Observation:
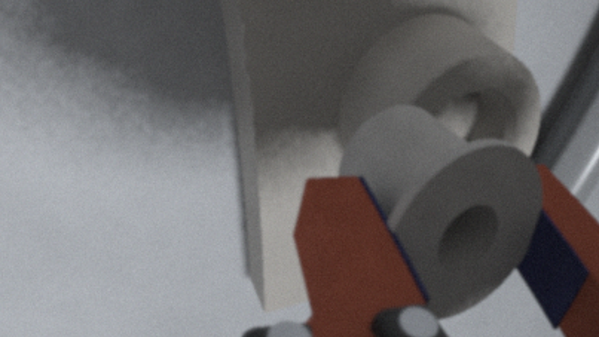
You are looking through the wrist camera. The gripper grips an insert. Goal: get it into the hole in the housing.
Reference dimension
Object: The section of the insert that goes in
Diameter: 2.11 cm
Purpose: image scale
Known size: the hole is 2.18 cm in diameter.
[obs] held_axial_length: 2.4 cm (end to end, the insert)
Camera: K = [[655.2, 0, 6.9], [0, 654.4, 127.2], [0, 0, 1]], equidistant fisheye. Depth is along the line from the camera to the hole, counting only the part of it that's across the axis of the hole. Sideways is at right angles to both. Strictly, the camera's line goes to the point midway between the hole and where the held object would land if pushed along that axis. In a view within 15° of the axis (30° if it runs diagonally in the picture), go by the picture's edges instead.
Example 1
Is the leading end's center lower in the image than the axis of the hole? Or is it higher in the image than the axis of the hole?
lower
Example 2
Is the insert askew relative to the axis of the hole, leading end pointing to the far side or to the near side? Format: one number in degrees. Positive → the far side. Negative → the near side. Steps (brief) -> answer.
Leading end at [392, 164]
20 mm back along its center line: [455, 225]
If it were straight, that would be at [451, 238]
The difference has a component of 6.0 px to the near side
At about 3.92 px/mm, that's 6.0 / 3.92 = 1.5 mm
Its rear end leans asin(1.5 / 20) = 4° that way, so its leading end points to the far side
Answer: 4
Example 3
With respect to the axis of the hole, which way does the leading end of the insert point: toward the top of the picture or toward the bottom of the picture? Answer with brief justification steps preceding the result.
Leading end at [392, 164]
20 mm back along its center line: [455, 225]
If it were straight, that would be at [451, 238]
The difference has a component of 11.7 px toward the top of the picture
At about 6.83 px/mm, that's 11.7 / 6.83 = 1.7 mm
Its rear end leans asin(1.7 / 20) = 5° that way, so its leading end points toward the bottom of the picture
Answer: down
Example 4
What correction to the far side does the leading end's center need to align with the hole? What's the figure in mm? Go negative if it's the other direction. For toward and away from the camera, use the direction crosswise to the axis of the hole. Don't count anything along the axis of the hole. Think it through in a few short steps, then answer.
Leading end at [392, 164], hole at [466, 149]
Gap along the axis ≈ 3.7 mm
Pushed straight in, it lands at [382, 152]
Its miss has a component of 59.0 px to the near side
Scale that way ≈ 3.74 px/mm
Offset = 59.0 / 3.74 = 15.8 mm
Answer: 15.8
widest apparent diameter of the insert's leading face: 125 px
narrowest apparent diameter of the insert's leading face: 91 px
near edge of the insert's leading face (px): [357, 130]
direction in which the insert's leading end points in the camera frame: [0.01, -0.39, 0.92]
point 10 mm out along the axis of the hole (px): [496, 179]
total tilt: 7°
